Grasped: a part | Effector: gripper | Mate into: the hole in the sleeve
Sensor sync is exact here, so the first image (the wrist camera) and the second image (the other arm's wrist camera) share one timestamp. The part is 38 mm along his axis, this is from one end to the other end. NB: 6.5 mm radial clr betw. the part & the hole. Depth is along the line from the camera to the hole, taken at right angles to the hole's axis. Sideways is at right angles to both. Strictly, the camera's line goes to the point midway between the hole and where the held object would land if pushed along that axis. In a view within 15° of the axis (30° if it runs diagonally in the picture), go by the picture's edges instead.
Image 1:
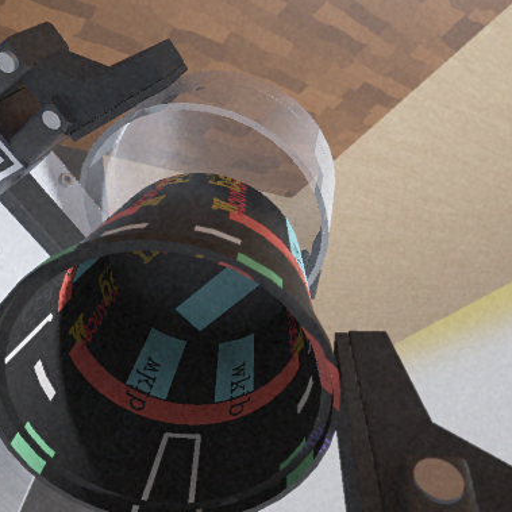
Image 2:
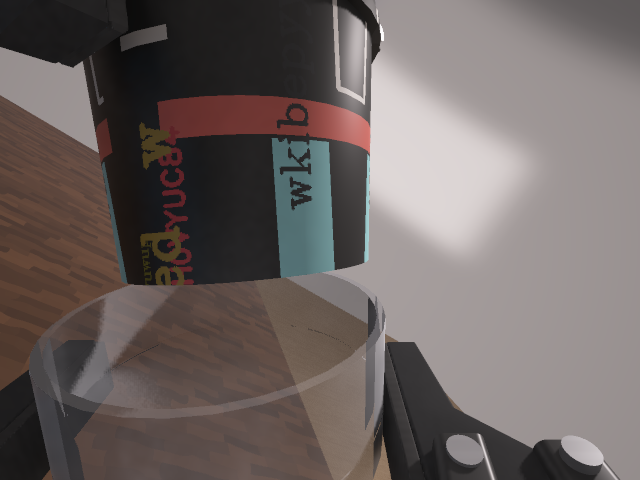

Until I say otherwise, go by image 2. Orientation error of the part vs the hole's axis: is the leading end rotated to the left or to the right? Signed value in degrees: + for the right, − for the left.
0
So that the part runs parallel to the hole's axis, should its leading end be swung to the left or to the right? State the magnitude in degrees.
0°
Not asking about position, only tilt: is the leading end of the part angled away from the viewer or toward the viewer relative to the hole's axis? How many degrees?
toward, 11°
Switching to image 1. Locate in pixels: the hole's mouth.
(200, 226)
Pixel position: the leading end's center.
(203, 264)
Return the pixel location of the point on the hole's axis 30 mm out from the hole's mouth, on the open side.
(148, 322)
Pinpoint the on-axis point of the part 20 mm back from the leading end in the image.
(185, 322)
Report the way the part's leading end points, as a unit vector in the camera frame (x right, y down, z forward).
[0.02, -0.35, 0.94]
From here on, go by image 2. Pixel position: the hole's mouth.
(226, 309)
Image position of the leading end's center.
(252, 266)
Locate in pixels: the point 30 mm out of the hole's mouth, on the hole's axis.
(212, 136)
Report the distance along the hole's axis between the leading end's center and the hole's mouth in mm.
7.9 mm
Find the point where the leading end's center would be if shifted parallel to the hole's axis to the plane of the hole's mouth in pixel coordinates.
(255, 308)
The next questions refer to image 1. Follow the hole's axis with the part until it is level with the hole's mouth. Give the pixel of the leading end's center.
(213, 243)
